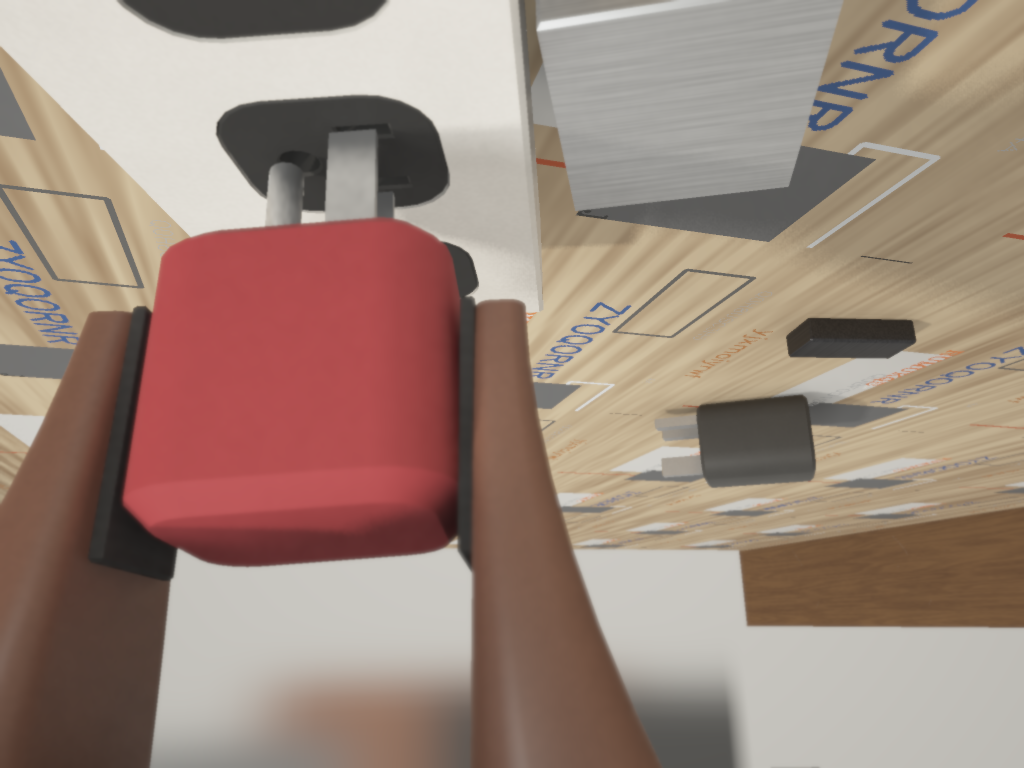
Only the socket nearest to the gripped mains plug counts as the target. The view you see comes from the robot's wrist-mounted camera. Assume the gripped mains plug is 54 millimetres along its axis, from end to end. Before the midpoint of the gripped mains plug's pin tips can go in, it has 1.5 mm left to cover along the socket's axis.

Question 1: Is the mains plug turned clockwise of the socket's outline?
Yes.
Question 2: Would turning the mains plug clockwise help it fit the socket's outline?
No.
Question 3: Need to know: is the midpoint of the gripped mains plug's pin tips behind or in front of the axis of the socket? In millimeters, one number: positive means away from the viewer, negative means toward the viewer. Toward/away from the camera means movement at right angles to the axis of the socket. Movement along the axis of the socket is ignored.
-0.3
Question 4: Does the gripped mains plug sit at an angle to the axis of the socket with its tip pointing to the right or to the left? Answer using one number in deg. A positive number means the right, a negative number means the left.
-0.5
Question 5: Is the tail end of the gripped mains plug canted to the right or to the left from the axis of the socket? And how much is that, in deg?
Right, 0.5°
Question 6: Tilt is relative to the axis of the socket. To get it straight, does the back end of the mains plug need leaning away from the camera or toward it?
Away from the camera
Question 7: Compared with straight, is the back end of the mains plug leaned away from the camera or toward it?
Toward the camera
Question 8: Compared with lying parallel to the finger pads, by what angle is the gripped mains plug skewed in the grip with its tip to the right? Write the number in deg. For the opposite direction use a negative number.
-3.1
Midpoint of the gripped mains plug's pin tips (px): (328, 168)
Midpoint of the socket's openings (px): (339, 161)
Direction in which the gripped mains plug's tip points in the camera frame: [-0.07, -0.90, 0.43]
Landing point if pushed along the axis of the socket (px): (328, 158)
